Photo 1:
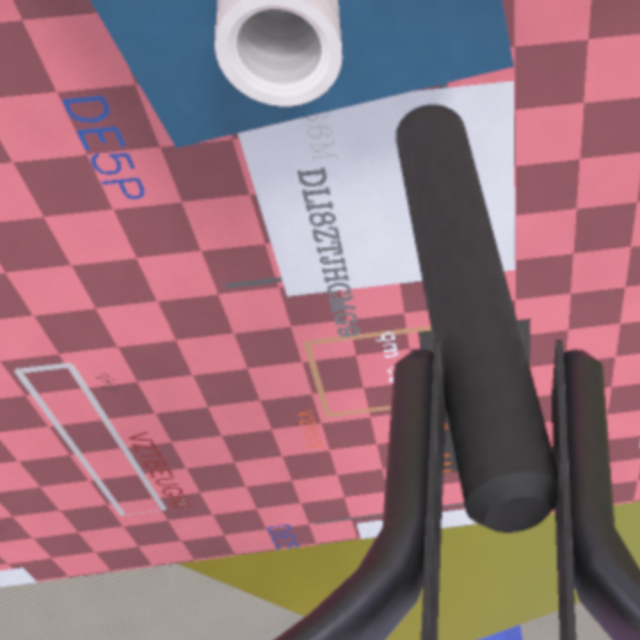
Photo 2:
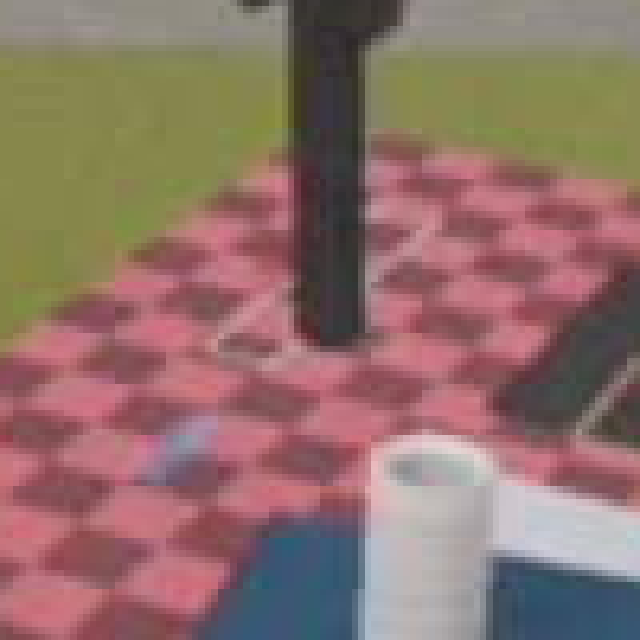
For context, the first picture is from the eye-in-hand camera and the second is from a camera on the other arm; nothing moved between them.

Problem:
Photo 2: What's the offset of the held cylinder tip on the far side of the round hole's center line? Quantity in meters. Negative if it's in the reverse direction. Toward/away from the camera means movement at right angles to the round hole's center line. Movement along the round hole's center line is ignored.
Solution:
0.012
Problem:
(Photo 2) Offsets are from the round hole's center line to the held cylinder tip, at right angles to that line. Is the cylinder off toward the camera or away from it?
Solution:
away
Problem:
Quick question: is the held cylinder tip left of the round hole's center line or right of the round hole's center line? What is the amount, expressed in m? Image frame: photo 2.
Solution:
Left, 0.013 m
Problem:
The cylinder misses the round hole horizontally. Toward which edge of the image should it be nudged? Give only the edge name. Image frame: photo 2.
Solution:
right
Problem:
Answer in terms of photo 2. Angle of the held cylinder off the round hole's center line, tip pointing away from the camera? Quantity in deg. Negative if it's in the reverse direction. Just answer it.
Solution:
1
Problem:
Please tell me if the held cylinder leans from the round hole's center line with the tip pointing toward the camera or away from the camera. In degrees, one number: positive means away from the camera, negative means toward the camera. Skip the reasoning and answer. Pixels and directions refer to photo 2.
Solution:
1
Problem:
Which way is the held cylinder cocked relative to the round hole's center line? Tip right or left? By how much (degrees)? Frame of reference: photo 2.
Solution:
Right, 3 degrees
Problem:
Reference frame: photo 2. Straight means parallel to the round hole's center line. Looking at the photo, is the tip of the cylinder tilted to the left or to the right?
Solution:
To the right.
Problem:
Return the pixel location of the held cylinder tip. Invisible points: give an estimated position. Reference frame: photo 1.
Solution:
(429, 128)
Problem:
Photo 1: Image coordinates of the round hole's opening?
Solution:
(279, 52)
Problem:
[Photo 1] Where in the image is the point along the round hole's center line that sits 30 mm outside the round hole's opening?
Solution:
(280, 222)
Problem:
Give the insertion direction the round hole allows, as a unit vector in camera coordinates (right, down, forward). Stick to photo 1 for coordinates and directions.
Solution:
[-0.14, -0.81, 0.57]
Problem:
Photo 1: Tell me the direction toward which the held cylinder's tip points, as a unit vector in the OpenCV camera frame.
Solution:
[-0.18, -0.78, 0.60]
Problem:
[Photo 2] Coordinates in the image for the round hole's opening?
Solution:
(433, 463)
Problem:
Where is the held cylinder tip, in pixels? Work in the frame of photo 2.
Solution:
(330, 340)
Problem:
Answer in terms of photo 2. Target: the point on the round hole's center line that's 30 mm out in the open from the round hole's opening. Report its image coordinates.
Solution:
(450, 229)
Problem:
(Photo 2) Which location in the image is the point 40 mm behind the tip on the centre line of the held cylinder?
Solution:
(325, 25)
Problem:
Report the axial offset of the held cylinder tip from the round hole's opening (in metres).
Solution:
0.009 m
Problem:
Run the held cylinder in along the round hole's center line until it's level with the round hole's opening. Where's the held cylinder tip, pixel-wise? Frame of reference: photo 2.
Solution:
(327, 408)
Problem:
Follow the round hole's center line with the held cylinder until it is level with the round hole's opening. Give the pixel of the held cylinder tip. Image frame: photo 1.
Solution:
(422, 83)
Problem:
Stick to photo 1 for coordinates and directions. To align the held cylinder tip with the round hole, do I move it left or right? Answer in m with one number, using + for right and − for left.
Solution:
-0.017
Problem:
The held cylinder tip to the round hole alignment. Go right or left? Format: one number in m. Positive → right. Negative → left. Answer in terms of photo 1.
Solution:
-0.017
